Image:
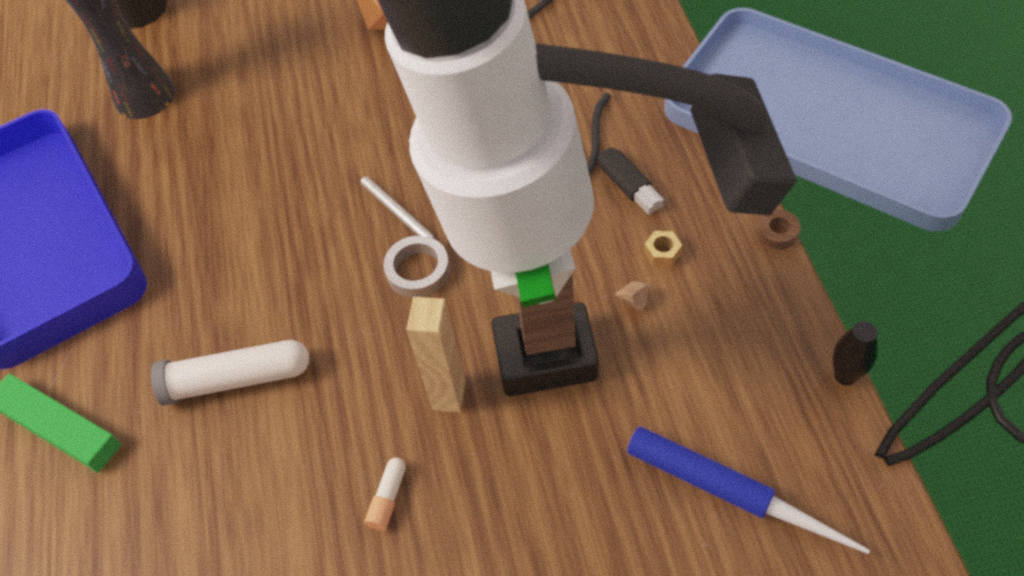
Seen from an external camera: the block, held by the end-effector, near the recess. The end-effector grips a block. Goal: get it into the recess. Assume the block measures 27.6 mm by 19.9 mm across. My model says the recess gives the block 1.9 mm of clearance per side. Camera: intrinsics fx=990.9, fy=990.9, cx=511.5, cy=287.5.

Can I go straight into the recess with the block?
Yes. It's lined up and straight, so slide it straight in.
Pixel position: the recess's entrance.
(549, 341)
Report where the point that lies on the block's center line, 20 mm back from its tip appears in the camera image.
(546, 317)
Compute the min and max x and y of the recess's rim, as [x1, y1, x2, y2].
[518, 319, 581, 365]
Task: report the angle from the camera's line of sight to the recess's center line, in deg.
30
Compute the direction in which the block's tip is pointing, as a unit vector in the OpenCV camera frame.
[0.07, 0.54, 0.84]
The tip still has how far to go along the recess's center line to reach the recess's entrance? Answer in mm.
4.5 mm
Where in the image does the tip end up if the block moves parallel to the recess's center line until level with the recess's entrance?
(548, 340)
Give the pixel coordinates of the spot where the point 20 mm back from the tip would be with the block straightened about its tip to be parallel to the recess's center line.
(546, 317)
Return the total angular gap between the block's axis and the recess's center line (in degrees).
0
